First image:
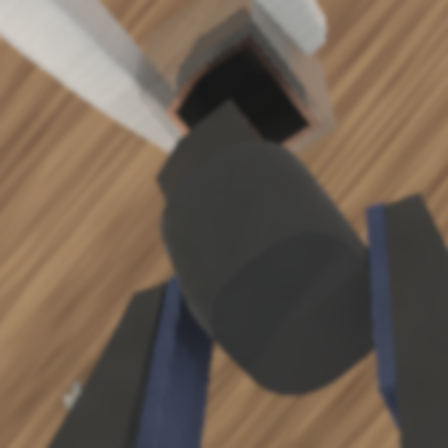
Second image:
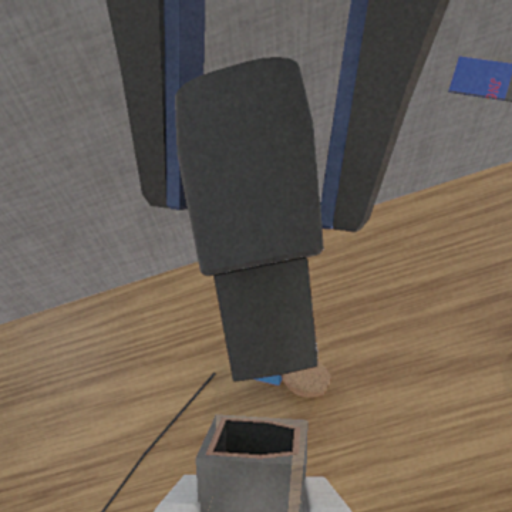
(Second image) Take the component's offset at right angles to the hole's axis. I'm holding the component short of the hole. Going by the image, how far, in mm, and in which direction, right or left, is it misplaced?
3 mm, right
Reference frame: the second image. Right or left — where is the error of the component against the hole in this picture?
Right
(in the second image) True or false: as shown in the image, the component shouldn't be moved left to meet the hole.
False
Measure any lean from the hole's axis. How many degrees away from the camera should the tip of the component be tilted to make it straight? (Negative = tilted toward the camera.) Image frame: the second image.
6.3°
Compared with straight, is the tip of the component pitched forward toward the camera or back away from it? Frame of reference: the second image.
The tip is pitched forward toward the camera.
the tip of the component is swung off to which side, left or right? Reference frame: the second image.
right
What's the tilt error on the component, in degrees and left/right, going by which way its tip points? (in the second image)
11.2° right
